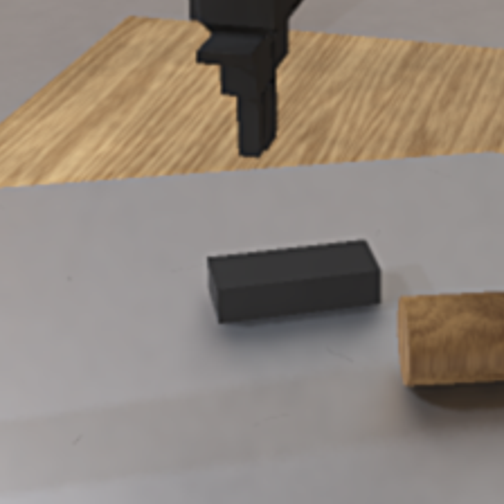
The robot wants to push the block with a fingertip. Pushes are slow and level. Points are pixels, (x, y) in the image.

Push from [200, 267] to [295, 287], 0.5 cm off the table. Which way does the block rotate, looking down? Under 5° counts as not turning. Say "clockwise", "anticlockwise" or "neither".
anticlockwise
